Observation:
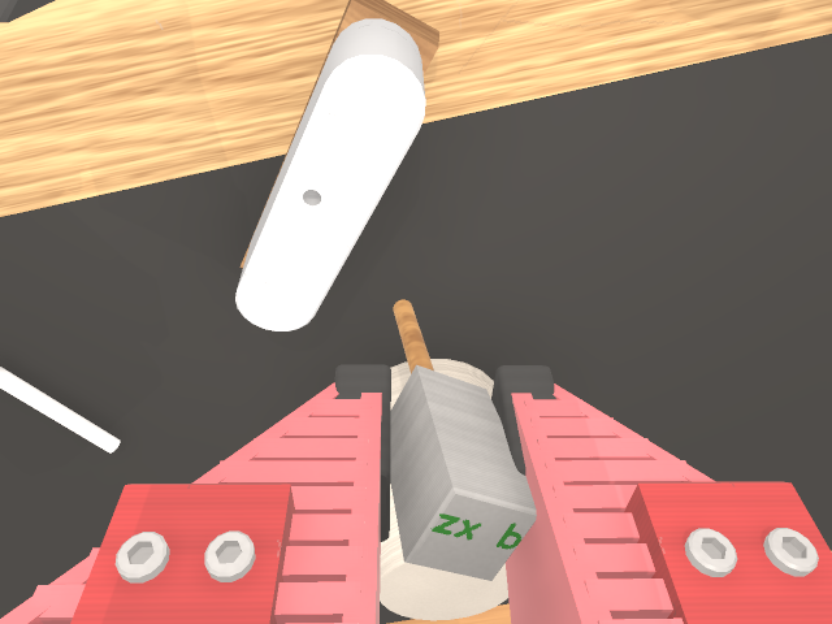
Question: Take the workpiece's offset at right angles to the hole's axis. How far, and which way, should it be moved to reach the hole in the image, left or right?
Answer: 21.4 mm left

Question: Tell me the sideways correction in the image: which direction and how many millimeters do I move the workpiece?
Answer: Left, 21.4 mm

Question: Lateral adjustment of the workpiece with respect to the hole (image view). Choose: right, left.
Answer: Left

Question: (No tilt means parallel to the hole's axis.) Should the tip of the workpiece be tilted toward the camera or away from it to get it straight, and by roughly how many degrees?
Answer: Toward the camera, 17°

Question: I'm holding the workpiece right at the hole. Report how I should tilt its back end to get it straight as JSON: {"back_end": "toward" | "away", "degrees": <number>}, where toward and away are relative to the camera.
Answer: {"back_end": "away", "degrees": 17}

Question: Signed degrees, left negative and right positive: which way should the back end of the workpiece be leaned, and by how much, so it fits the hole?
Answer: -5°

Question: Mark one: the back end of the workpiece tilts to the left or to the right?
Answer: right

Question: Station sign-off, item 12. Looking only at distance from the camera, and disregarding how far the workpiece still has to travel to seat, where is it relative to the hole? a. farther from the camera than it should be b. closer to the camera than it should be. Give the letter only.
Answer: a

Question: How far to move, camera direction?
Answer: 8.9 mm toward the camera.
